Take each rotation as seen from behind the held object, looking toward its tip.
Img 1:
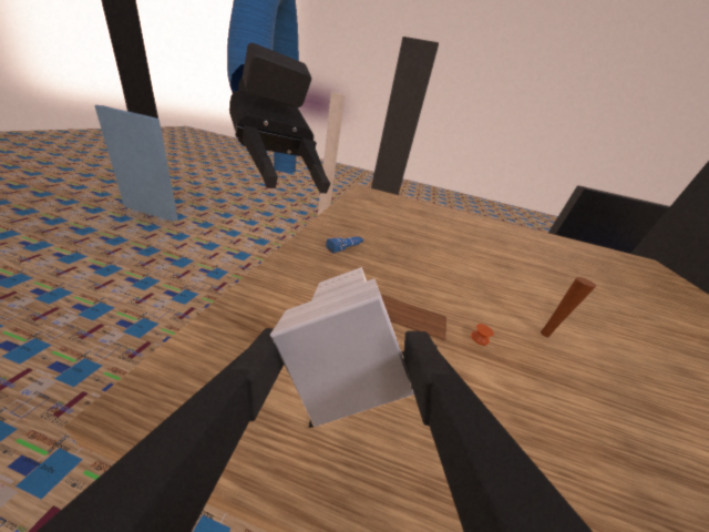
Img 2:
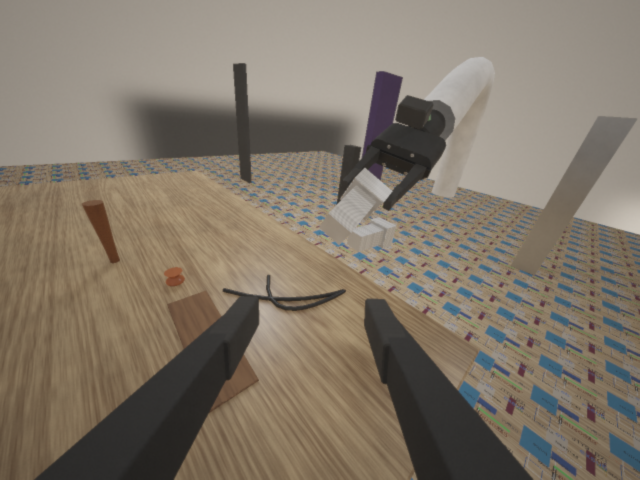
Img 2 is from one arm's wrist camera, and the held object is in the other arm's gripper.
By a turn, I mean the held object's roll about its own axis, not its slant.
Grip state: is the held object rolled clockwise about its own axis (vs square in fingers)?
no
